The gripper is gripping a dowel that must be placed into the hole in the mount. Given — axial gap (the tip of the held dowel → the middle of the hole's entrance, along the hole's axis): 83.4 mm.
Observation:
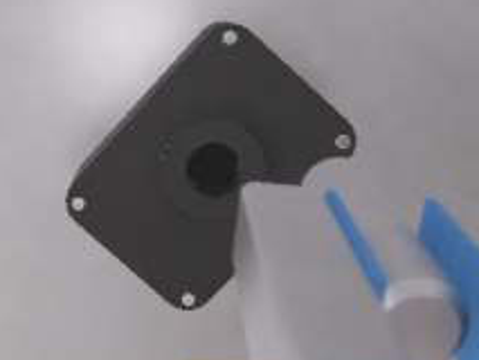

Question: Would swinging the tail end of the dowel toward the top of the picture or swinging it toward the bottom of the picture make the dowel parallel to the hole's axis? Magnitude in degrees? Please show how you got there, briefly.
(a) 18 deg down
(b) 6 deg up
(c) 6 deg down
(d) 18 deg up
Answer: Tip at [334, 188]
50 mm back along its center line: [406, 310]
If it were straight, that would be at [415, 271]
The difference has a component of 39.5 px toward the bottom of the picture
At about 7.0 px/mm, that's 39.5 / 7.0 = 5.6 mm
Its tail end leans asin(5.6 / 50) = 6° that way, so its tip points toward the top of the picture
Final answer: b

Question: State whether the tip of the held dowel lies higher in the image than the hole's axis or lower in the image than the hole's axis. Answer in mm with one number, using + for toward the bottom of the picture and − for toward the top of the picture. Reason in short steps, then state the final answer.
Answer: Tip at [334, 188], hole at [214, 170]
Gap along the axis ≈ 83.4 mm
Pushed straight in, it lands at [273, 125]
Its miss has a component of 45.6 px toward the top of the picture
Scale that way ≈ 3.3 px/mm
Offset = 45.6 / 3.3 = 13.8 mm
Final answer: -13.8

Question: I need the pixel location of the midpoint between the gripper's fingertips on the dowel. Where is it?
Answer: [371, 236]

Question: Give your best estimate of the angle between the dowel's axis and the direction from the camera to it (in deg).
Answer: 22 deg

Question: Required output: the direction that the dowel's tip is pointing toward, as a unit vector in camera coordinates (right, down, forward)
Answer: [0.08, -0.32, 0.94]
